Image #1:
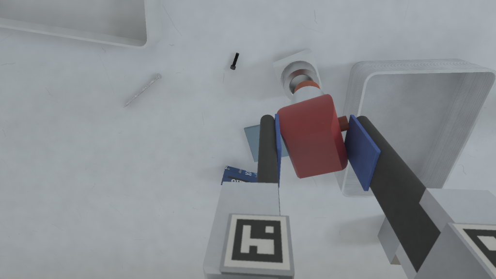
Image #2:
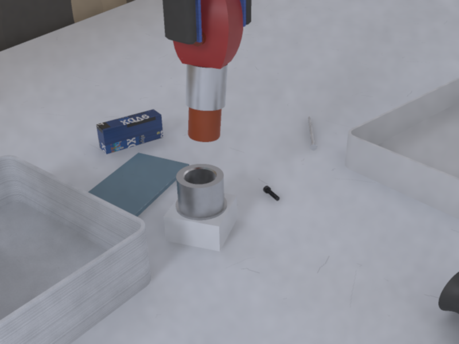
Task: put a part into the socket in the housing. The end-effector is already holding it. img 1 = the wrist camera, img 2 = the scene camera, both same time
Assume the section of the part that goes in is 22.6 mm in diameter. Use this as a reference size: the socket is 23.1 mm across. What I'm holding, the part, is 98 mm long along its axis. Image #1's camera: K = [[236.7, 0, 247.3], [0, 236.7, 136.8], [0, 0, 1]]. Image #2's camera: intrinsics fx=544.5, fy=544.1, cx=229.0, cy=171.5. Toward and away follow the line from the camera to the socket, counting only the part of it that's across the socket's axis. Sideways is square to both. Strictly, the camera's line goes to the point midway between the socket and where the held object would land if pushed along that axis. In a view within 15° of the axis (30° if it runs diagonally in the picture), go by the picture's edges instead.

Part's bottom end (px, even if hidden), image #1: (307, 92)
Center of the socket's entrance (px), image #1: (301, 86)
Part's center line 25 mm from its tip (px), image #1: (308, 103)
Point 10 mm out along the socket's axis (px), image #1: (302, 89)
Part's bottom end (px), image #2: (204, 136)
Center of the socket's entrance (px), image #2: (199, 175)
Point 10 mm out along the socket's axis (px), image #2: (199, 163)
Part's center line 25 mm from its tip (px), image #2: (205, 102)
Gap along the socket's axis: 34.3 mm
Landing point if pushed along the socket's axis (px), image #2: (205, 177)
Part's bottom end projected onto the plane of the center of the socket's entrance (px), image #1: (302, 81)
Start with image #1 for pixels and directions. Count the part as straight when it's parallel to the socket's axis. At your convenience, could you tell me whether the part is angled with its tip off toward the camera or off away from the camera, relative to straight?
Away
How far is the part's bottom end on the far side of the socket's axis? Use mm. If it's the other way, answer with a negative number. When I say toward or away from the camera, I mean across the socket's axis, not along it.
-5.1
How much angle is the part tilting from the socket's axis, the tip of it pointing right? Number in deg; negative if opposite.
5
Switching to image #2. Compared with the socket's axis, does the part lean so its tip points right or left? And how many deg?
4 degrees left
